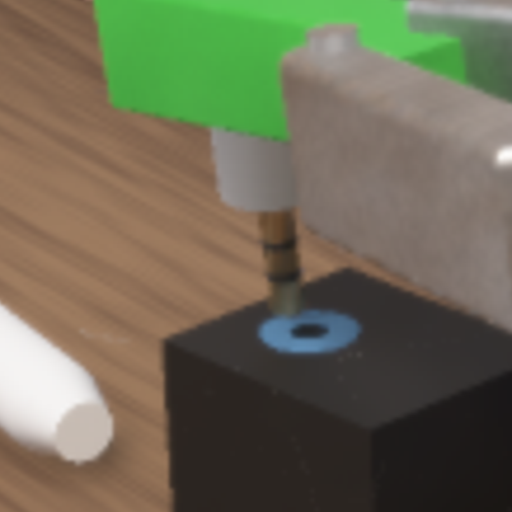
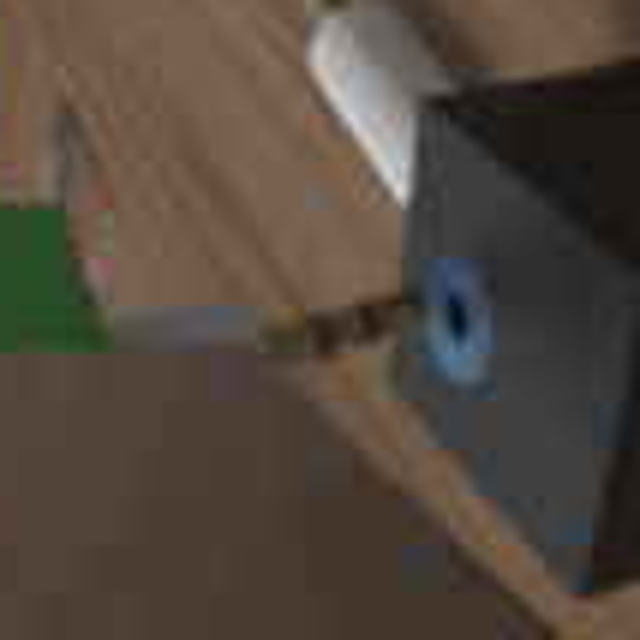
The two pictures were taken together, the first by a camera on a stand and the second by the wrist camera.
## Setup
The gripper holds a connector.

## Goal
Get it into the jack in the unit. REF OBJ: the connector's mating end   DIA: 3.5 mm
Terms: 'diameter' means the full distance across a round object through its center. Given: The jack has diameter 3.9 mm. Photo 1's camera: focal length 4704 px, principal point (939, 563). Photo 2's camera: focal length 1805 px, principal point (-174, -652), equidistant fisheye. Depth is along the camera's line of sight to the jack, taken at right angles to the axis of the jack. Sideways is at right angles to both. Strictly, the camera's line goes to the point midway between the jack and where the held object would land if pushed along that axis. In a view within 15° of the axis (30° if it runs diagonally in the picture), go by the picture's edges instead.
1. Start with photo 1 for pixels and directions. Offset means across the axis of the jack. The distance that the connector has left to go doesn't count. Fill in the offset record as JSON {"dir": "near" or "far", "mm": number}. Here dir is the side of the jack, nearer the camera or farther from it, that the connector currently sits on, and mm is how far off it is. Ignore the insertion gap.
{"dir": "far", "mm": 1.9}

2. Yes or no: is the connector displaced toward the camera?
No

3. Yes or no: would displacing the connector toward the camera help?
Yes

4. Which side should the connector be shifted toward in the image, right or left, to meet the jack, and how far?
Right, 1.9 mm

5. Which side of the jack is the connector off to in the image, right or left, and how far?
Left, 1.9 mm

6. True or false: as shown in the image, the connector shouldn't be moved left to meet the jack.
True

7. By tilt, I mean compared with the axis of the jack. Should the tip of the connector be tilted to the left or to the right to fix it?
The tip should be tilted to the left.

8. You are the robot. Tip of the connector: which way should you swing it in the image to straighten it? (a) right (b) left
b

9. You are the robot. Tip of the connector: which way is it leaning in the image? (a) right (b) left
a

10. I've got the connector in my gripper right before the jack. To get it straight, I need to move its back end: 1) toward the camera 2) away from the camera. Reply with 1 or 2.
2

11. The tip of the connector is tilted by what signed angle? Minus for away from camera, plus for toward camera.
-5°
